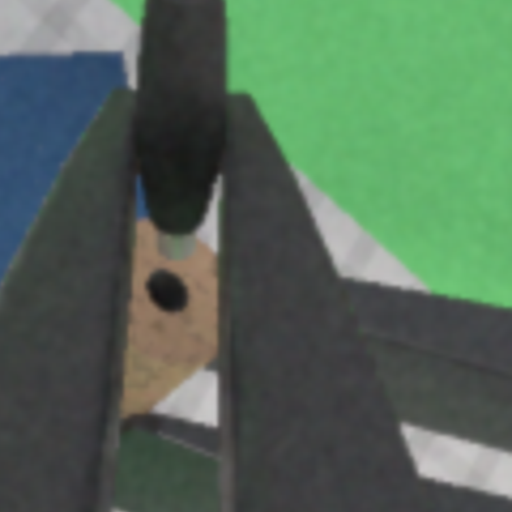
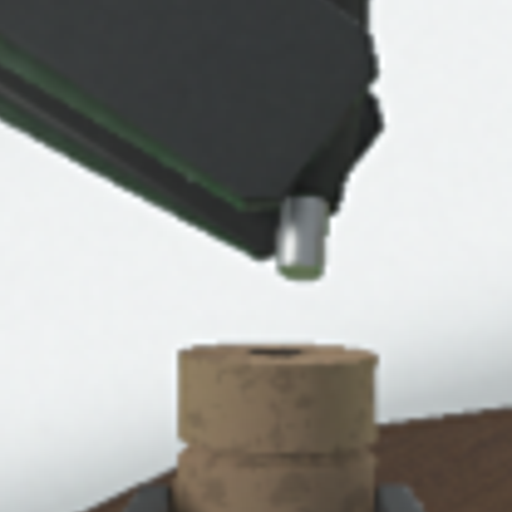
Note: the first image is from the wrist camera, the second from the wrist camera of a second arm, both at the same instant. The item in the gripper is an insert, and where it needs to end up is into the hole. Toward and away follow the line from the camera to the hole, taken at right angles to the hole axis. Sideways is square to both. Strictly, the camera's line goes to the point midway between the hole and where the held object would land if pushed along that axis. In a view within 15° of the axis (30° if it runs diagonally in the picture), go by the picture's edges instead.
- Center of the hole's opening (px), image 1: (167, 291)
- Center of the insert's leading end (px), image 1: (176, 244)
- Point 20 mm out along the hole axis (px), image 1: (268, 197)
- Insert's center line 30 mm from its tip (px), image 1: (183, 51)
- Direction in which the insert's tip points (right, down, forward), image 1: [-0.04, 0.62, 0.78]
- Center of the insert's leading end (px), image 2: (300, 273)
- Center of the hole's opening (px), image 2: (277, 352)
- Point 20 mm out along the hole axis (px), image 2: (281, 98)
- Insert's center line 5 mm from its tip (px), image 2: (305, 216)
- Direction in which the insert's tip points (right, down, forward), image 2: [-0.09, 0.96, -0.27]
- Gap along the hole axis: 6.2 mm
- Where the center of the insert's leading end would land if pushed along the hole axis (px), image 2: (298, 349)
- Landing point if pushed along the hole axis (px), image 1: (147, 272)

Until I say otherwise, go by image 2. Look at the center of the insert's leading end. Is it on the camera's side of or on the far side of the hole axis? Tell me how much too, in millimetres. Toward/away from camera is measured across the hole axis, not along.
Far side, 2.2 mm

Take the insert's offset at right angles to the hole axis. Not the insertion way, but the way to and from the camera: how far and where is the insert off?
2.2 mm too far from the camera

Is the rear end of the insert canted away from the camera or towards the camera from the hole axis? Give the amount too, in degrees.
Away, 27°

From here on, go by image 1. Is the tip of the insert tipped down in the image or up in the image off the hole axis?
Down

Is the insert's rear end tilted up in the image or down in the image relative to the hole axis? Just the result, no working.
Up
